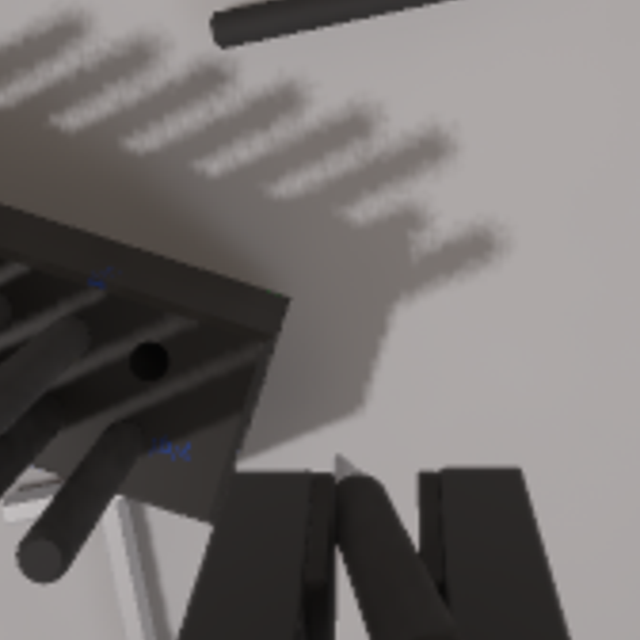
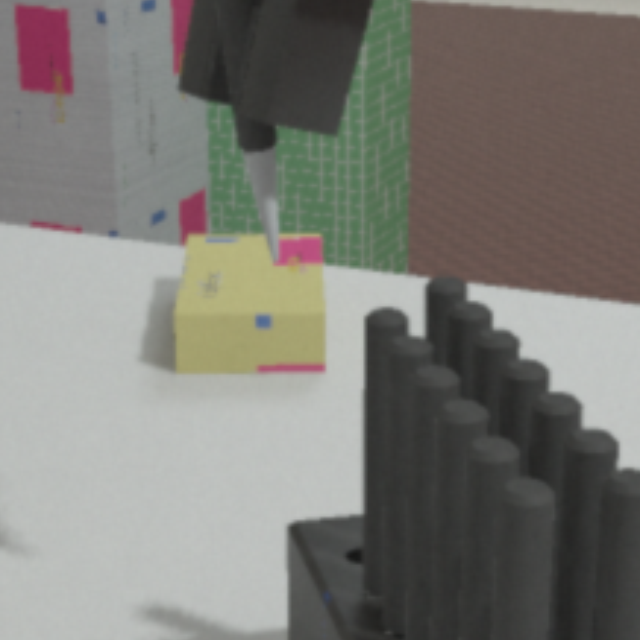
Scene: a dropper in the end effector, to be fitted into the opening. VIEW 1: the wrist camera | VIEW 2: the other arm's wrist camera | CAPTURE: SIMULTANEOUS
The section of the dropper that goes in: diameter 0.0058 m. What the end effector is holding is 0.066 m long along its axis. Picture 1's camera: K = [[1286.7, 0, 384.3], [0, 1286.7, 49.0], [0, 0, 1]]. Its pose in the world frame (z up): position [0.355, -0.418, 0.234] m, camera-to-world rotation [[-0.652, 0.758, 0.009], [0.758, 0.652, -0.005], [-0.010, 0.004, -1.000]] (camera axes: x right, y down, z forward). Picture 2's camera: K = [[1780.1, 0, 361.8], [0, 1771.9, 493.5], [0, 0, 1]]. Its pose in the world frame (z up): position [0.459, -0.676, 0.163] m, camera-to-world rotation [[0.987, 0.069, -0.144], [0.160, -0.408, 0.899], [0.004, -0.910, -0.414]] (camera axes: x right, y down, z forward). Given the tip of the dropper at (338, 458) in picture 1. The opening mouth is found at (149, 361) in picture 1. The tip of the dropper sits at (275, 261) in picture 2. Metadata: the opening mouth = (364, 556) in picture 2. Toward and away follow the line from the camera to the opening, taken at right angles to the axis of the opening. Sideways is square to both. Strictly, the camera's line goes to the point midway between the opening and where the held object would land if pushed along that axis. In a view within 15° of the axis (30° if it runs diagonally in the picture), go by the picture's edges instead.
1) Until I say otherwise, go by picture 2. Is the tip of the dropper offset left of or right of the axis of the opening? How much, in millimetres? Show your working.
Leading end at (275, 261), opening at (364, 556)
Gap along the axis ≈ 42.3 mm
Pushed straight in, it lands at (279, 487)
Its miss has a component of 84.1 px left
Scale that way ≈ 5.79 px/mm
Offset = 84.1 / 5.79 = 14.5 mm
Final answer: Left, 14.5 mm
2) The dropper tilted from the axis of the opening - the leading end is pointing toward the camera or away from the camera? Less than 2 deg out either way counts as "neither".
Toward
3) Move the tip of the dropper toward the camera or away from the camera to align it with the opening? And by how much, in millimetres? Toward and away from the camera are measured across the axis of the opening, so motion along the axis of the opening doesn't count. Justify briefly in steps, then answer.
Picture 2: leading end at (275, 261), opening at (364, 556)
Picture 1: leading end at (338, 458), opening at (149, 361)
Let g be the gap along the axis, d the offset away from picture 2's camera, and s the offset to the right in picture 2
s ≈ -14.5 mm
In picture 2 it looks 50.2 mm out along the axis: 0.9 g + 0.45 d + 0.01 s = 50.2
In picture 1 it looks 25.9 mm across the axis (right is positive): 0.99 d + 0.14 s = 25.9
Solving: g = 41.8 mm, d = 28.2 mm
Final answer: Toward, 28.2 mm
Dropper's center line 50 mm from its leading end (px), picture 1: (400, 607)
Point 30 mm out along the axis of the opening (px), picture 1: (106, 416)
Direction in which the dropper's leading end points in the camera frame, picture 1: [-0.14, 0.06, 0.99]
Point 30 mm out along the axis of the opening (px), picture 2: (365, 387)
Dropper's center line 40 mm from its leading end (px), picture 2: (239, 22)
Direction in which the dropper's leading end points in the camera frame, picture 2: [0.13, 0.94, 0.32]
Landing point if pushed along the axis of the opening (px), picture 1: (350, 371)
